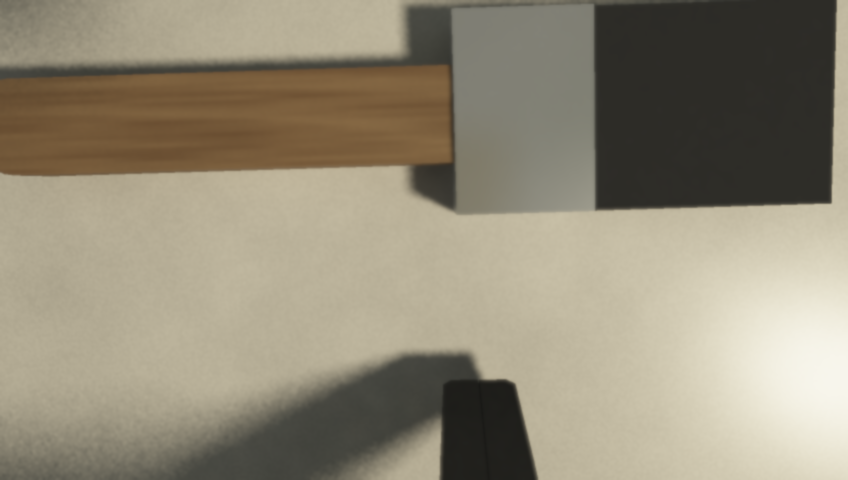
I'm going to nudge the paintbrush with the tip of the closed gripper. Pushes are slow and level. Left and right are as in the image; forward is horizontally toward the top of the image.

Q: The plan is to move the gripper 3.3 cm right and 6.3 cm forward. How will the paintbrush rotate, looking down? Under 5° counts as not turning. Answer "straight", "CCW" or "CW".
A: CCW
